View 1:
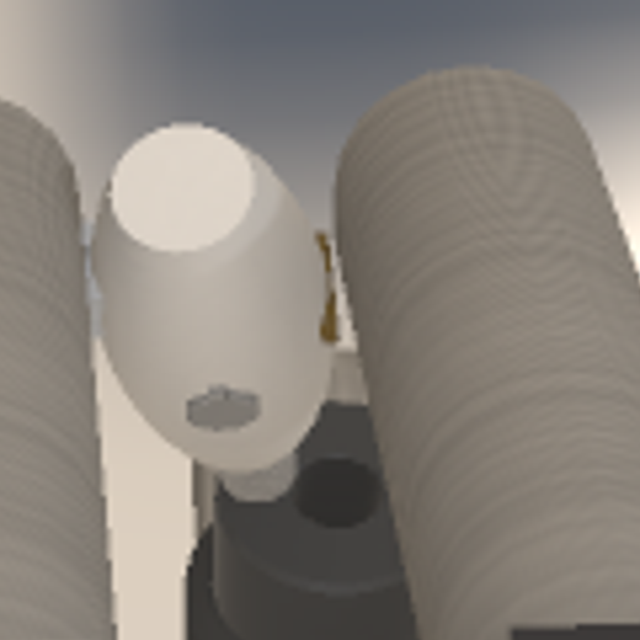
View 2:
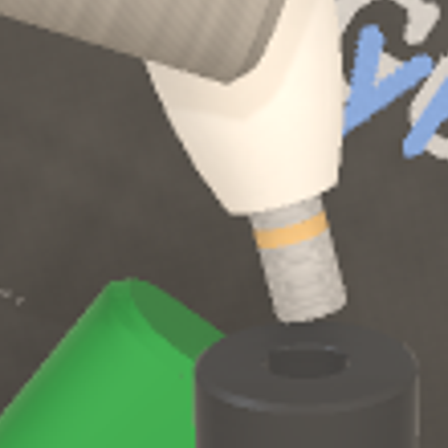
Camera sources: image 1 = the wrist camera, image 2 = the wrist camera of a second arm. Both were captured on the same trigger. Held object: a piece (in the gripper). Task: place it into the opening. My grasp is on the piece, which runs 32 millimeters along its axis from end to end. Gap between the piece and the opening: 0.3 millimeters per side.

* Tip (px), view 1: (258, 468)
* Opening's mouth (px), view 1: (336, 490)
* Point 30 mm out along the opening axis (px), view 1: (366, 104)
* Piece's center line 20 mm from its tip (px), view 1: (213, 304)
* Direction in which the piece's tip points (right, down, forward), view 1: [0.21, 0.42, 0.88]
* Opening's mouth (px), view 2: (306, 361)
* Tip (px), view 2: (312, 310)
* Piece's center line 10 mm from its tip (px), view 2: (269, 147)
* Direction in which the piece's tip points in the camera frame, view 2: [0.27, 0.90, 0.35]
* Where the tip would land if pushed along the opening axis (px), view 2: (312, 333)
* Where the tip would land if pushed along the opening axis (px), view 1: (257, 484)

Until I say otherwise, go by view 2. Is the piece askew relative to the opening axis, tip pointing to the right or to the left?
Right

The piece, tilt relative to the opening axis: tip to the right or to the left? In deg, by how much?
Right, 14°

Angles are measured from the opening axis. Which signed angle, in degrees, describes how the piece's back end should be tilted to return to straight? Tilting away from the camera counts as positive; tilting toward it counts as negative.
-8°

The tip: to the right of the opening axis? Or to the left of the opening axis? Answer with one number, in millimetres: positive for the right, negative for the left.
0

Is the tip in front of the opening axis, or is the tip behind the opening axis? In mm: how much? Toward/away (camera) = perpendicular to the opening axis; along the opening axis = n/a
Behind, 4 mm

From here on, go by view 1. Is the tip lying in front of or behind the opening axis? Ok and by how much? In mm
0 mm
